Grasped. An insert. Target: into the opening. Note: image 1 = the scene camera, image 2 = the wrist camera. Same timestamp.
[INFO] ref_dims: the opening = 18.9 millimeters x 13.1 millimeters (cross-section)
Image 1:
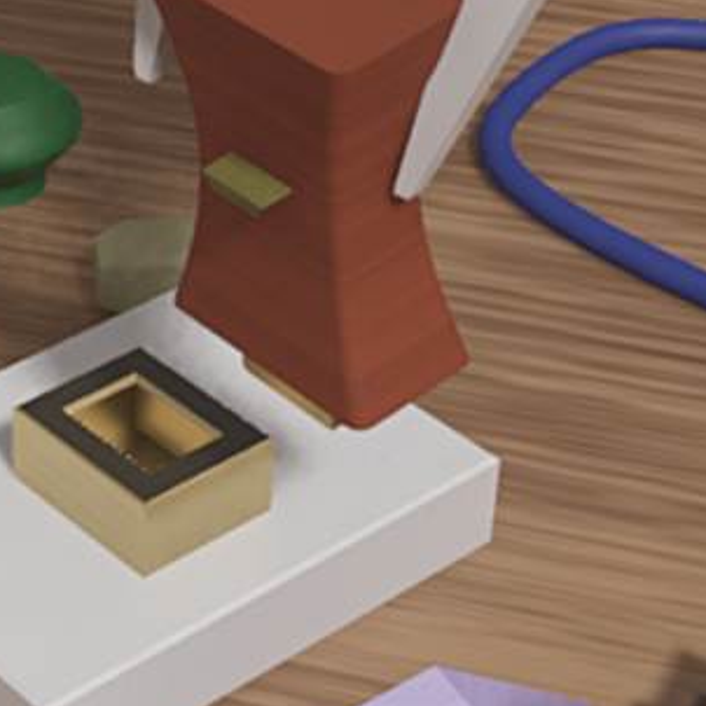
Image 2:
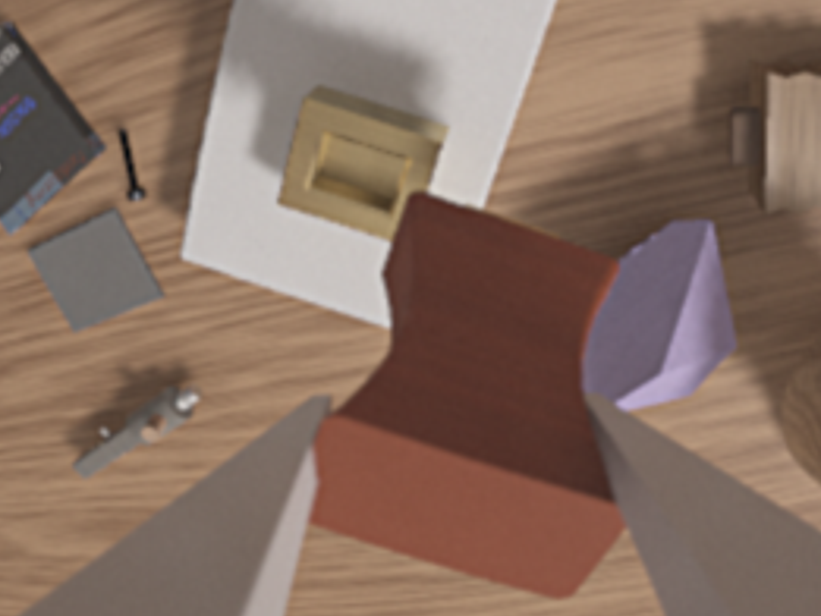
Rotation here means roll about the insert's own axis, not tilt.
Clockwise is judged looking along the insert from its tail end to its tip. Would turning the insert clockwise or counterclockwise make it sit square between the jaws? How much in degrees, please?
17° counterclockwise

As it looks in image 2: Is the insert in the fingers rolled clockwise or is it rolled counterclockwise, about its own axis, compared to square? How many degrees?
17° clockwise

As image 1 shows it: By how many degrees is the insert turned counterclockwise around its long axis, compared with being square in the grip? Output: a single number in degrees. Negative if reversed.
-17

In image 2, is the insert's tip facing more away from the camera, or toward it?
away

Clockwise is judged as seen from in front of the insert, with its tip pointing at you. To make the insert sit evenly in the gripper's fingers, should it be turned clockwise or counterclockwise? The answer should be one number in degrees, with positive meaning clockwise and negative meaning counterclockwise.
17
